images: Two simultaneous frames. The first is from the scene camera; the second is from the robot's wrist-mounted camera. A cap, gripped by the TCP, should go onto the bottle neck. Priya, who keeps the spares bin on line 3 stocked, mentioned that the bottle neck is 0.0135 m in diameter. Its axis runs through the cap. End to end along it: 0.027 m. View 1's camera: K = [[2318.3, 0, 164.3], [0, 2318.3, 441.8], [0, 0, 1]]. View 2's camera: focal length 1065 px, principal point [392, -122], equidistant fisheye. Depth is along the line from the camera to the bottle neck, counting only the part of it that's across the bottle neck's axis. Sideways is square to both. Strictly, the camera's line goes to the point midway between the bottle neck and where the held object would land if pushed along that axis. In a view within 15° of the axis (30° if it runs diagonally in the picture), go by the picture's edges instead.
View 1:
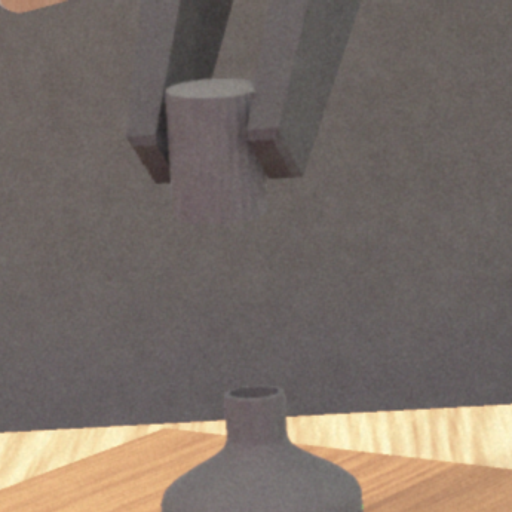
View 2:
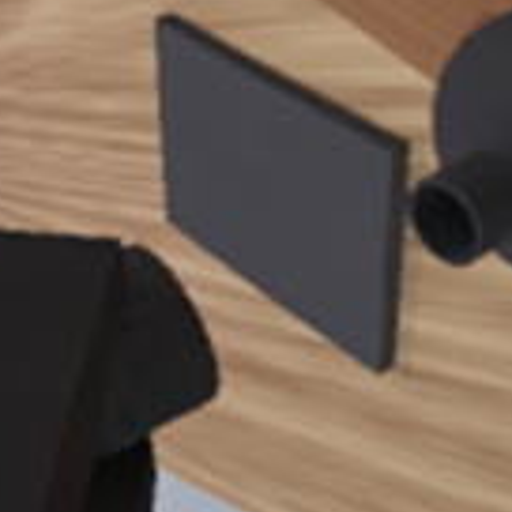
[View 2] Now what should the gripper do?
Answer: Swing the cap's rear end 5° nearer to the camera, pivoting on its leading end. Shift the cap 5.8 mm toward the bottom of the picture and 1.9 mm nearer to the camera. Then slide it straight on.
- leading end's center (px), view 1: [220, 212]
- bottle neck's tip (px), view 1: [254, 392]
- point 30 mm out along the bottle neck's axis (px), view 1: [245, 256]
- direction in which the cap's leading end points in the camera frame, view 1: [0.06, 0.94, 0.34]
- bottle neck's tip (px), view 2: [443, 223]
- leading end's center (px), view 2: [170, 322]
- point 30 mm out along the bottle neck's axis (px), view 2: [273, 324]
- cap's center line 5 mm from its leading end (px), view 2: [132, 340]
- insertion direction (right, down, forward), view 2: [0.69, -0.19, 0.70]
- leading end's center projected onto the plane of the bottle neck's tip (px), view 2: [413, 191]
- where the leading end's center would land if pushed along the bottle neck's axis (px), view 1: [233, 397]
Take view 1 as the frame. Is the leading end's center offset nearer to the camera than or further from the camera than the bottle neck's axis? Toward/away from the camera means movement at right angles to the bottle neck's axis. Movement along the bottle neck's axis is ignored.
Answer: nearer
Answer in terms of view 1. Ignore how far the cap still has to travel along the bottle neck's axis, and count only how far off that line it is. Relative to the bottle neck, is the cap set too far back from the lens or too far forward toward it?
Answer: Too far forward toward the lens, 4.0 mm.
